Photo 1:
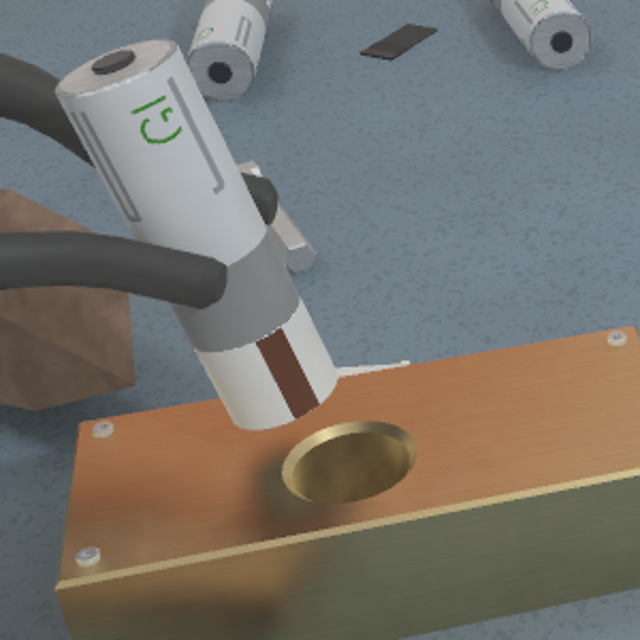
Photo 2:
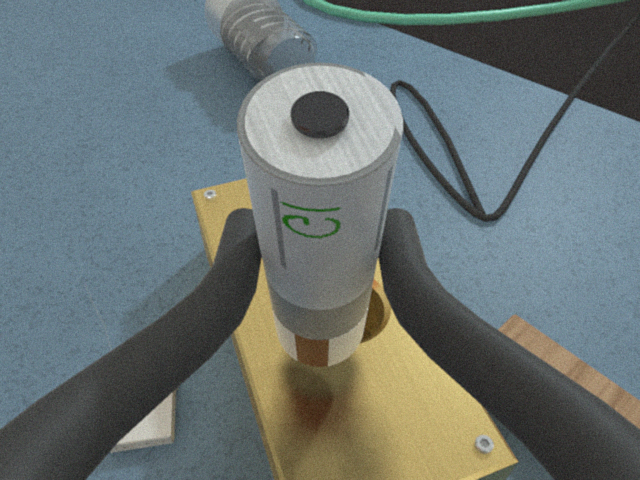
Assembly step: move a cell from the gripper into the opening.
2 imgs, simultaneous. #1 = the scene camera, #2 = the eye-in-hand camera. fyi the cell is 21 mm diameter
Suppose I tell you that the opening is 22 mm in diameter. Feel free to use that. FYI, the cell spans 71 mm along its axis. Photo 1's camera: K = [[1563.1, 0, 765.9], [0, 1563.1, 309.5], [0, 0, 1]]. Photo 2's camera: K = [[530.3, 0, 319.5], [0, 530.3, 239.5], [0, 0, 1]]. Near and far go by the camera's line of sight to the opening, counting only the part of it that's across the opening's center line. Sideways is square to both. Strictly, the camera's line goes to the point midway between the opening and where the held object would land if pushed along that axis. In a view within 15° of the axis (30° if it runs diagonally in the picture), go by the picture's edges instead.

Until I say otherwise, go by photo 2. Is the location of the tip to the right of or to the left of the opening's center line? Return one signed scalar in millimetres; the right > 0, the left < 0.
-6.1

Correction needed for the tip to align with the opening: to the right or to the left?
Right
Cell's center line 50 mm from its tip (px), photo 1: (168, 169)
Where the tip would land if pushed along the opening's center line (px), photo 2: (320, 346)
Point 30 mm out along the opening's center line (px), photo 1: (322, 329)
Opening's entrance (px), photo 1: (350, 460)
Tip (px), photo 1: (285, 397)
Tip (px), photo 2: (320, 324)

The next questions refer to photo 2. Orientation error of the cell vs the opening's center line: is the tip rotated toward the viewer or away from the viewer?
Away

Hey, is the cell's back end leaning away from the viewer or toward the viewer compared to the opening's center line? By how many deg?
Toward, 13°
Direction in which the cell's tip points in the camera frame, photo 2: [0.00, 0.51, 0.86]

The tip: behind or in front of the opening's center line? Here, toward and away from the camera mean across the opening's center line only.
In front

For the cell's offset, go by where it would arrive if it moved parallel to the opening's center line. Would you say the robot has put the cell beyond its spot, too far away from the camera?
No
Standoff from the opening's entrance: 9.8 mm
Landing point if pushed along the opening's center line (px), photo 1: (295, 437)
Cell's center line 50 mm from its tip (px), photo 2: (320, 207)
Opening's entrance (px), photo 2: (344, 305)
